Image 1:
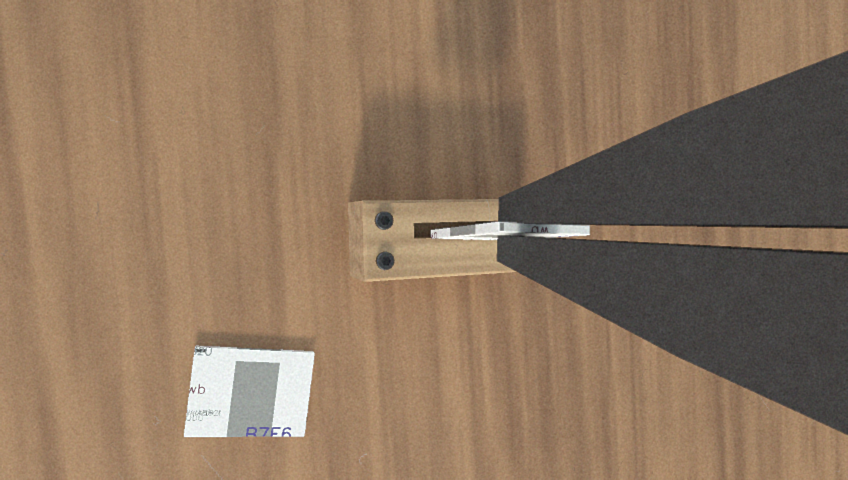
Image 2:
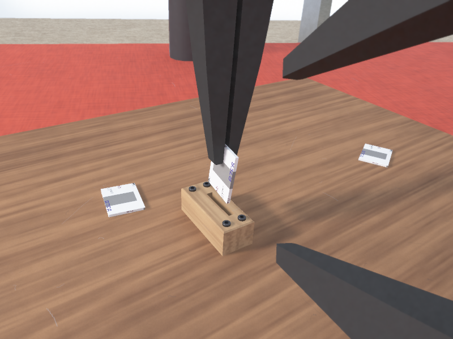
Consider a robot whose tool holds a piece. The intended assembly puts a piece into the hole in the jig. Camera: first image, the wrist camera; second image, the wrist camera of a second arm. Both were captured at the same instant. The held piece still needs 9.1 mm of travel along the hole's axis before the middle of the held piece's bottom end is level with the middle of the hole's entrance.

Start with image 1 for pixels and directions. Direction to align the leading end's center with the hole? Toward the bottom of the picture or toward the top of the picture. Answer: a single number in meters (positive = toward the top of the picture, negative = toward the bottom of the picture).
0.0015
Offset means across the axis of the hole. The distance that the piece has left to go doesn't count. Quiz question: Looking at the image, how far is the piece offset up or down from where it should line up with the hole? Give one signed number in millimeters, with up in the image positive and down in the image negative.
-1.5 mm
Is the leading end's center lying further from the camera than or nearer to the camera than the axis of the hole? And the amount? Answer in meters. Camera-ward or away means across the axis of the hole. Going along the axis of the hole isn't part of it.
0.0001 m nearer
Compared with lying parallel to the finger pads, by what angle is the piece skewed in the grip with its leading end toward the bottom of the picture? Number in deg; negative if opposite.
4.2
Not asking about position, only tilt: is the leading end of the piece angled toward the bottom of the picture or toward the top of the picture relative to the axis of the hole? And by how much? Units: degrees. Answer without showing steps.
4.3° down
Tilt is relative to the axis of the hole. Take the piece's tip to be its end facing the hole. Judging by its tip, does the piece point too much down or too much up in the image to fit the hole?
down
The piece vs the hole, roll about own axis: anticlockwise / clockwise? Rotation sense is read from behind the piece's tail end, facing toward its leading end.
clockwise
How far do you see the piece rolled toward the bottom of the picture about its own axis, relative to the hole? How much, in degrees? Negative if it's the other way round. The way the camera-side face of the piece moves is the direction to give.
-3.3
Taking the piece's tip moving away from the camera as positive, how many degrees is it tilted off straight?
-4.5°
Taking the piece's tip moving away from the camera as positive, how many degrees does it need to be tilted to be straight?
4.5°
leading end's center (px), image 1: (471, 235)
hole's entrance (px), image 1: (457, 229)
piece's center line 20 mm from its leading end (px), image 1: (514, 231)
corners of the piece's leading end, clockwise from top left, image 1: (430, 230), (509, 232), (509, 240), (430, 238)
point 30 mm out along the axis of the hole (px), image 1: (511, 231)
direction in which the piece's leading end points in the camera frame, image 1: [-0.42, 0.04, 0.91]
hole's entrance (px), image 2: (220, 203)
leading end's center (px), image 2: (218, 191)
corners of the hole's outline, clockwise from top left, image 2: (206, 193), (212, 192), (234, 213), (228, 215)
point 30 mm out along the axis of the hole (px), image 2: (222, 161)
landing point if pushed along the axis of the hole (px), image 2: (218, 204)
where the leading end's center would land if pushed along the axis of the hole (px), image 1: (457, 234)
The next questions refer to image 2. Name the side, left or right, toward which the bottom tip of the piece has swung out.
left
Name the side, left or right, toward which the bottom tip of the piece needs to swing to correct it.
right
